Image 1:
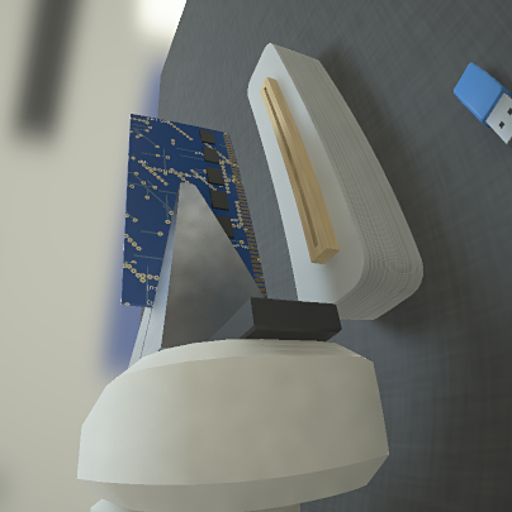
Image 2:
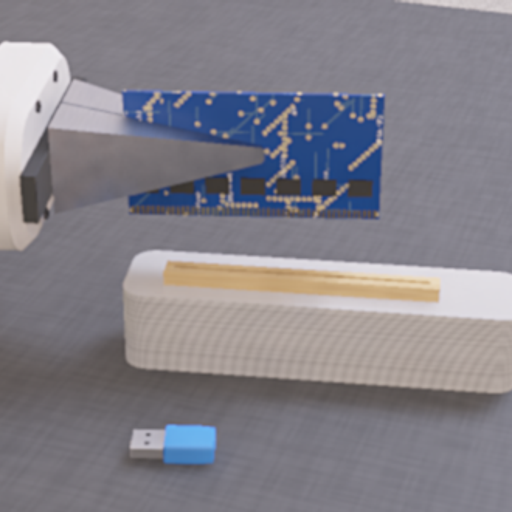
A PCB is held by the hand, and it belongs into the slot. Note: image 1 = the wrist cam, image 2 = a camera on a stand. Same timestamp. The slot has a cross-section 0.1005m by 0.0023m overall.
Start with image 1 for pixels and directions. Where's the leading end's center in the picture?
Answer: x=247, y=207
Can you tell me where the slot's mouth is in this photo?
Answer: x=287, y=150
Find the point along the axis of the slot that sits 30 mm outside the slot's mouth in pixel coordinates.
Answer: x=225, y=134
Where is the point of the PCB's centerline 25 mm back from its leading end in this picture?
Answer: x=191, y=197
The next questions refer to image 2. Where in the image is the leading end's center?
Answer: x=253, y=216
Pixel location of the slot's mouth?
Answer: x=301, y=274
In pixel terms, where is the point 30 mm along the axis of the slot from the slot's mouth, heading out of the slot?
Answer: x=304, y=204
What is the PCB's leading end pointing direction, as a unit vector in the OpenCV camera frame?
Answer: [0.00, 0.85, 0.52]
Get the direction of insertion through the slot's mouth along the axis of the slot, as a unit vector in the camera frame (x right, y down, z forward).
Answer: [-0.02, 0.85, 0.52]
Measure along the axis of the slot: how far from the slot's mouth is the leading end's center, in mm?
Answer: 15.3 mm
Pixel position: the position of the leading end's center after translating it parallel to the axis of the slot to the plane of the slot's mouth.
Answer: x=253, y=250
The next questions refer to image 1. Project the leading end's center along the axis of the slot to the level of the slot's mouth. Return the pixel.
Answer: x=278, y=212
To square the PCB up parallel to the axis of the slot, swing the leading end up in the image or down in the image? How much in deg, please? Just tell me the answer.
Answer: 1 deg down
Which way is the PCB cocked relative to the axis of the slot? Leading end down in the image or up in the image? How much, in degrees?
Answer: 1 deg up
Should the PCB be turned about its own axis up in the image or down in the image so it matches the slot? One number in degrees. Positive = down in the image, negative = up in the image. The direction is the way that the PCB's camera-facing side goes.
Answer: +3
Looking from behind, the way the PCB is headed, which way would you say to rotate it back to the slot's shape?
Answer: Clockwise.
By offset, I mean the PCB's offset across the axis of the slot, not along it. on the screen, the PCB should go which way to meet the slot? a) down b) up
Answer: b
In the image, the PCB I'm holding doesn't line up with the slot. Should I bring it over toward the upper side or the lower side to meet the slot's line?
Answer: upper
